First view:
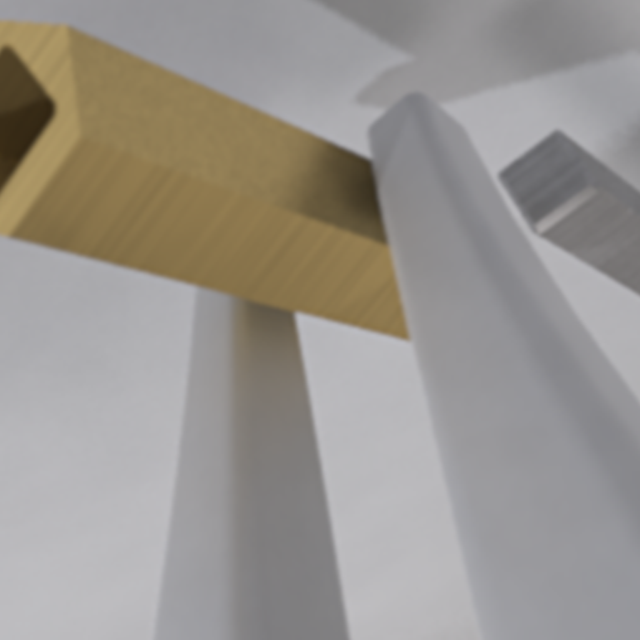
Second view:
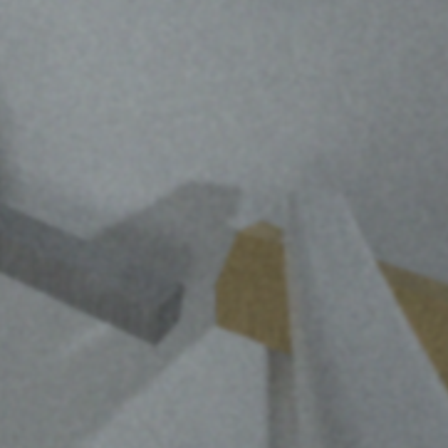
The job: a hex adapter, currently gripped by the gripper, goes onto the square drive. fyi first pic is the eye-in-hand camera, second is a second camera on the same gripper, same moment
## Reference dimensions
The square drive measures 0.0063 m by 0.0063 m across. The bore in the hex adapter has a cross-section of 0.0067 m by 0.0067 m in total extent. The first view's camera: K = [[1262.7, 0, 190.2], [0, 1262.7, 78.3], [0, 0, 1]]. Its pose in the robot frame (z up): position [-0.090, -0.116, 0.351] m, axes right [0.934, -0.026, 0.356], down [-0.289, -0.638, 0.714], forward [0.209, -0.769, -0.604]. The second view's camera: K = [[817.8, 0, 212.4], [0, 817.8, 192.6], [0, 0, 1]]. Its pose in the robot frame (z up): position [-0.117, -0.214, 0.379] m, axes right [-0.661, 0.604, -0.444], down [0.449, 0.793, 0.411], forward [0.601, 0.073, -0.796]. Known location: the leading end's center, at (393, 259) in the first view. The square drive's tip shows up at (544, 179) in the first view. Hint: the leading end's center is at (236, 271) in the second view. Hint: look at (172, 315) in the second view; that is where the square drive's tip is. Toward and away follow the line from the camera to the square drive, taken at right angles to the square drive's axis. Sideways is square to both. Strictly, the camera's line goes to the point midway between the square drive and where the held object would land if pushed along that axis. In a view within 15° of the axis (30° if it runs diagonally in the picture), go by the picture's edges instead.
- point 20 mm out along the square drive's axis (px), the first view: (427, 99)
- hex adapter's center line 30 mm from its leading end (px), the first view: (126, 167)
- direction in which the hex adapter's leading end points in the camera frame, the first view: [0.64, 0.28, 0.72]
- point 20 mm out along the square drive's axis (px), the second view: (319, 383)
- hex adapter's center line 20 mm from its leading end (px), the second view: (407, 334)
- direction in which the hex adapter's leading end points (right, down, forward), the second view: [-0.89, -0.30, 0.35]
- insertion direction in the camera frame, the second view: [-0.88, -0.35, 0.31]
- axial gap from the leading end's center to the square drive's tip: 7.6 mm
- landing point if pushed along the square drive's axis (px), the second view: (178, 246)
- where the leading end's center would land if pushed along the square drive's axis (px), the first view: (438, 279)

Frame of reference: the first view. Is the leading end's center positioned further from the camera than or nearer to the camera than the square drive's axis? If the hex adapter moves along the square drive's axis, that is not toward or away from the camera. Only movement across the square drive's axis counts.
further

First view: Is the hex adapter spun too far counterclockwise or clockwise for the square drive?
Counterclockwise

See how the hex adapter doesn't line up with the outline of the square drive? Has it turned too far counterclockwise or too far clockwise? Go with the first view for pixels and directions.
counterclockwise

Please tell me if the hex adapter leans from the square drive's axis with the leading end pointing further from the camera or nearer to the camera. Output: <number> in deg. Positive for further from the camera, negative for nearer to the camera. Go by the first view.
-1

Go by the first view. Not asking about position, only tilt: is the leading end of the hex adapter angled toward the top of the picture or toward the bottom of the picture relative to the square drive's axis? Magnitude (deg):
up, 3°

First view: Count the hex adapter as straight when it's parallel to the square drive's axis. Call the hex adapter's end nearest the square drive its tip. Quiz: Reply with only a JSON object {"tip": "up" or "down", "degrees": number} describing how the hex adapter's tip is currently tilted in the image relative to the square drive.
{"tip": "up", "degrees": 3}

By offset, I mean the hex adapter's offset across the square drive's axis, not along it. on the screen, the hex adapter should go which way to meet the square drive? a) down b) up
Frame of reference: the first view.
b

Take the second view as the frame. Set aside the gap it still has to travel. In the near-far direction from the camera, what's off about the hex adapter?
It's too near the camera.

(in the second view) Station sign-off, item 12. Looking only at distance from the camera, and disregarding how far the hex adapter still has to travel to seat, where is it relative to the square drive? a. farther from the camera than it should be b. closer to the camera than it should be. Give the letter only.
b
